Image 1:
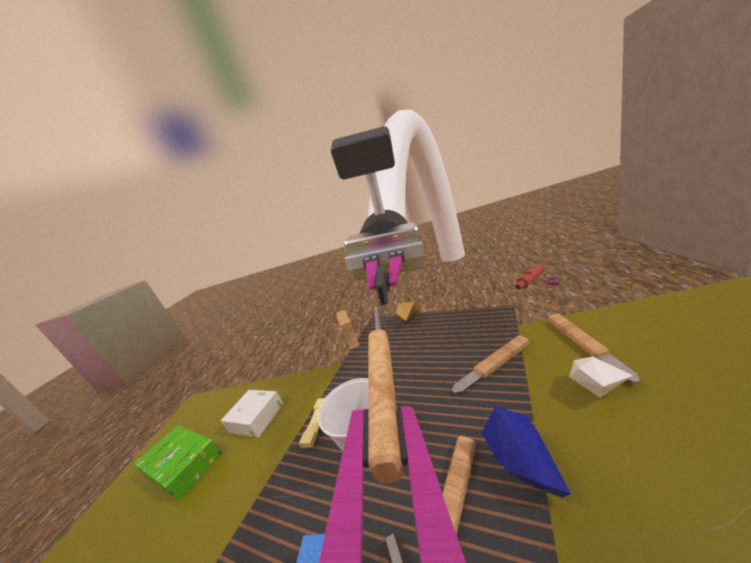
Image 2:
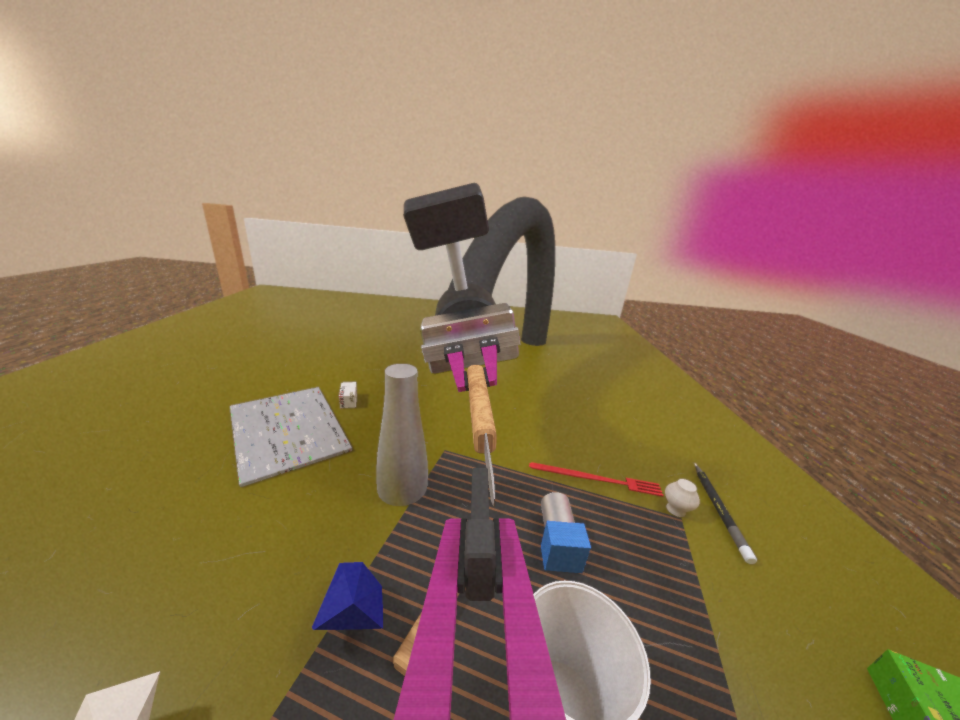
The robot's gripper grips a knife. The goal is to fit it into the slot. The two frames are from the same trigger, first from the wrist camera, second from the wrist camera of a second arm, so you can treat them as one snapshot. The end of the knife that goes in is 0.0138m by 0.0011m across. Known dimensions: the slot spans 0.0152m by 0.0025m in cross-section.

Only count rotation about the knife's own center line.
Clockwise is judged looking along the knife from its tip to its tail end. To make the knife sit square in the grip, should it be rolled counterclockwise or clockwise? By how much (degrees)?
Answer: counterclockwise, 10 deg
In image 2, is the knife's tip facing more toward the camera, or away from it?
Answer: toward
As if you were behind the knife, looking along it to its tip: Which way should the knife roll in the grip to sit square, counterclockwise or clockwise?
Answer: clockwise
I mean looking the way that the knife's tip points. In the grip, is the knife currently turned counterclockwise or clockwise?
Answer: counterclockwise
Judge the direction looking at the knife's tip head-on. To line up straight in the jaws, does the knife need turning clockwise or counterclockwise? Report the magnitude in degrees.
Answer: counterclockwise, 10 deg
